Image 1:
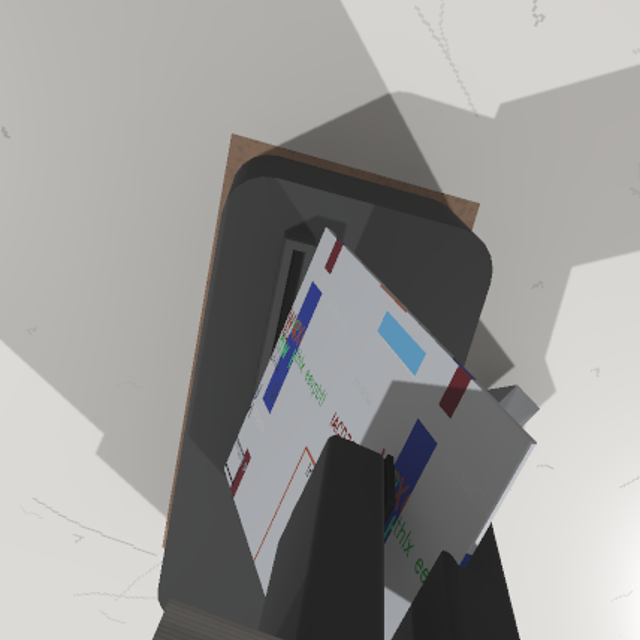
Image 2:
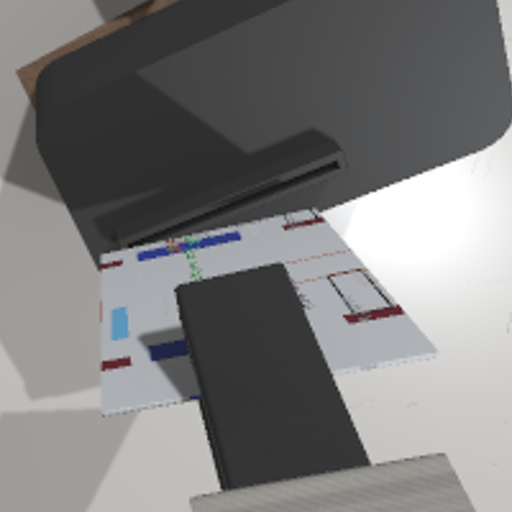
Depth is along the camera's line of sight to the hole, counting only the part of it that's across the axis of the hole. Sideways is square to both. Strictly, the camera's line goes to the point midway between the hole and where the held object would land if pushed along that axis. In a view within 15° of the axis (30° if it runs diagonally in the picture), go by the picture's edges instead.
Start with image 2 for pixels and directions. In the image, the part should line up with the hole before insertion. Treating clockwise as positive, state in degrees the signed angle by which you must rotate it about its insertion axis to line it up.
-10.5°

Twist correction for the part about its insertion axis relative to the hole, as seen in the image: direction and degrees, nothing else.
counterclockwise 10.5°

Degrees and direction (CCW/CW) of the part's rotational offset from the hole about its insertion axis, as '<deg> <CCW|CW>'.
10.5 CW

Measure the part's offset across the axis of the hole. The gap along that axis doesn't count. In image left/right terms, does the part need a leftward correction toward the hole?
No

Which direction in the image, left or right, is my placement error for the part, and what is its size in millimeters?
Left, 7.8 mm

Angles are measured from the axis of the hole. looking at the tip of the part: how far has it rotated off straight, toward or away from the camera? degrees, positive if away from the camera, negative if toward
+12.8°

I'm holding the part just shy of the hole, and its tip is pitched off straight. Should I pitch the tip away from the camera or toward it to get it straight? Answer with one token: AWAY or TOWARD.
TOWARD

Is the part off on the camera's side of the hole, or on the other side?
the other side

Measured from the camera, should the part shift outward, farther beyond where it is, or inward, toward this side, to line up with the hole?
Inward
